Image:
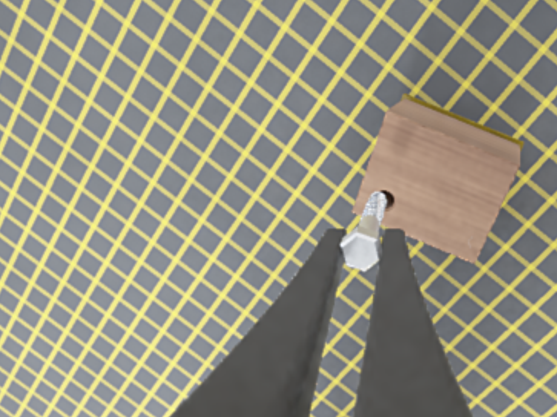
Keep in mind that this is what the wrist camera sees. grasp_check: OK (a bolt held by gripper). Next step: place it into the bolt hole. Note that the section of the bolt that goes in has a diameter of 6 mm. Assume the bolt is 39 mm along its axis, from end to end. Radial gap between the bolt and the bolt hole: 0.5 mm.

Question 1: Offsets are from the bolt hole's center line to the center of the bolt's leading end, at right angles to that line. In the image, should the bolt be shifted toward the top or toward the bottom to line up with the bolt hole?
Toward the bottom

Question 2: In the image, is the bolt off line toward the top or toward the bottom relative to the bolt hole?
Toward the top

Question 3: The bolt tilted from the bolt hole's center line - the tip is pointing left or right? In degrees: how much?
left, 9°

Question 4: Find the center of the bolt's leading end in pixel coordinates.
(377, 200)

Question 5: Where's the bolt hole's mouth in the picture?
(384, 200)

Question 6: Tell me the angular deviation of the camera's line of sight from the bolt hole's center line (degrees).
25°

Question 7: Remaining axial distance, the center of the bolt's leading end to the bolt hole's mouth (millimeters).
8.6 mm

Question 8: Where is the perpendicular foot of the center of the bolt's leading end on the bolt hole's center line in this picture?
(377, 209)

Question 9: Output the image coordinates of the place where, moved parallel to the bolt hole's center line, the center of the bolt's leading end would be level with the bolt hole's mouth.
(384, 191)

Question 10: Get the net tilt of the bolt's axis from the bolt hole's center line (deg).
9°
